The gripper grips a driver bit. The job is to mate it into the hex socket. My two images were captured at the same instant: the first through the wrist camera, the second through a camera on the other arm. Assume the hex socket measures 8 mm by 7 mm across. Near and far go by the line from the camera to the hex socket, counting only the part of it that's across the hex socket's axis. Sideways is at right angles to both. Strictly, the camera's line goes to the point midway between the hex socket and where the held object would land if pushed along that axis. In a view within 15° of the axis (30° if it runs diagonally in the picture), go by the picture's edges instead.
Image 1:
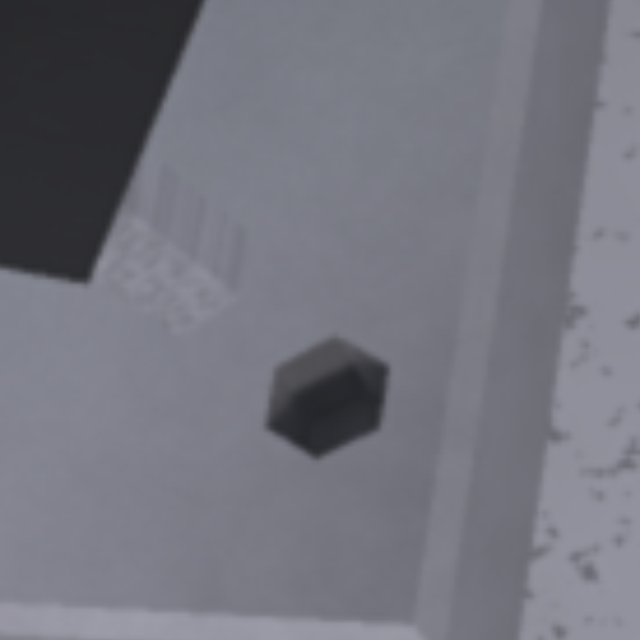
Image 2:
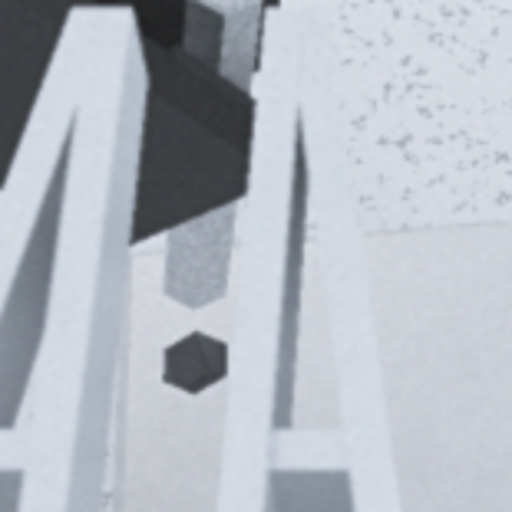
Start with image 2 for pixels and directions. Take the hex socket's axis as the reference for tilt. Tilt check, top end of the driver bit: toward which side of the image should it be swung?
Left

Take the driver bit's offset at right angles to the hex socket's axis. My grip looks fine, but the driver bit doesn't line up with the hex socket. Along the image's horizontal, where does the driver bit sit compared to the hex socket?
To the right of it.

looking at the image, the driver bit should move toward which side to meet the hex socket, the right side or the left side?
the left side
